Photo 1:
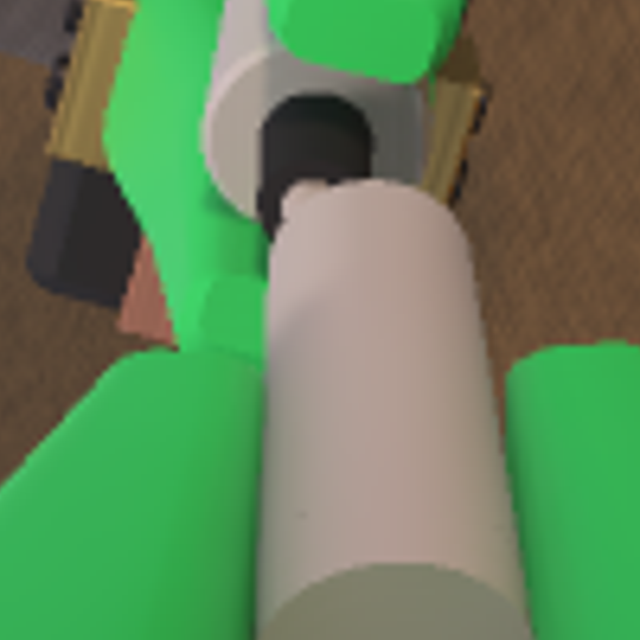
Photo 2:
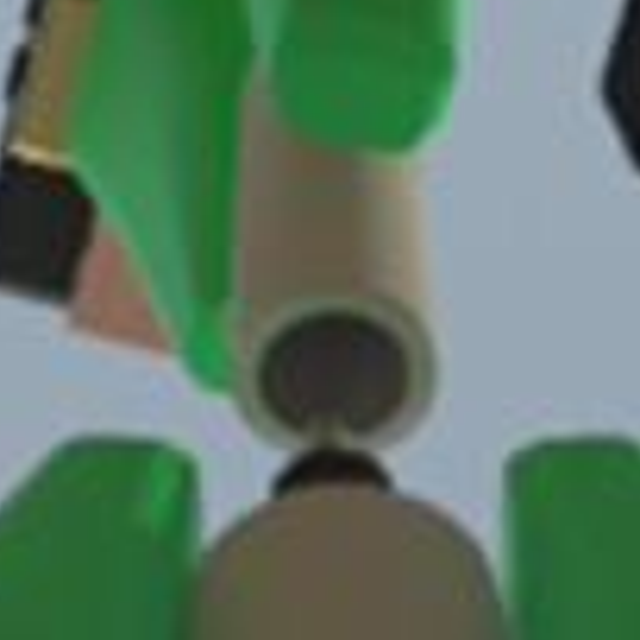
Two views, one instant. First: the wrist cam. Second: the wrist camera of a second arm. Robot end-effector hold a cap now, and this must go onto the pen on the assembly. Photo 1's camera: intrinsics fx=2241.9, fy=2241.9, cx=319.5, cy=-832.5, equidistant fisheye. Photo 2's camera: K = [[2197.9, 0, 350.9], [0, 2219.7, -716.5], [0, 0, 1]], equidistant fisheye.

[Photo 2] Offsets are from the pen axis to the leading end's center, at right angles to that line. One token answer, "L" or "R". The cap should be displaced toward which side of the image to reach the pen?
L
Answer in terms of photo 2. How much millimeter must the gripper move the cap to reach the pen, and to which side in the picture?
0.6 mm to the left
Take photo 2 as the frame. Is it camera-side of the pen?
Yes.
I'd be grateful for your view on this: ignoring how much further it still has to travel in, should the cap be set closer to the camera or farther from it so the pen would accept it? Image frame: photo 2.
farther
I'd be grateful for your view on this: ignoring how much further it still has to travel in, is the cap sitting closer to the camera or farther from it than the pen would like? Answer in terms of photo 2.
closer
